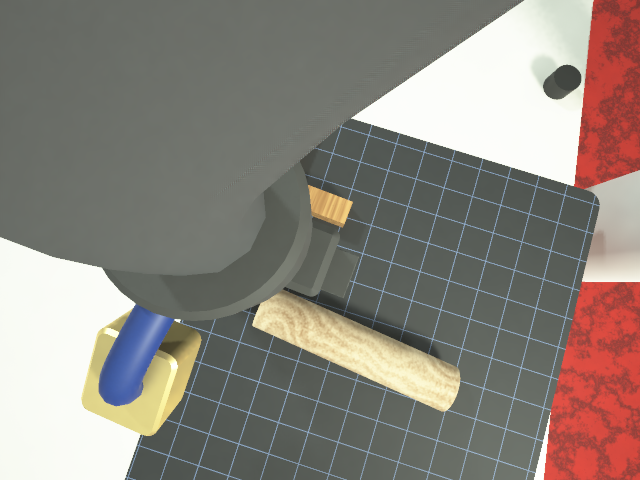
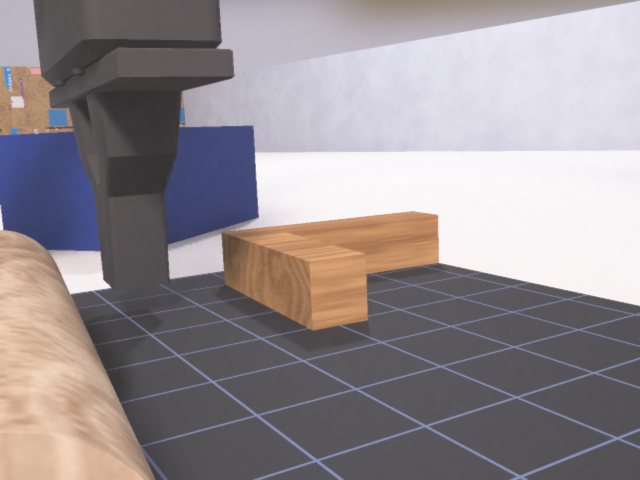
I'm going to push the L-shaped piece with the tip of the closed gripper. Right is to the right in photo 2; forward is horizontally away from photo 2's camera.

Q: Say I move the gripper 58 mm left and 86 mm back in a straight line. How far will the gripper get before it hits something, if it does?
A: About 16 mm
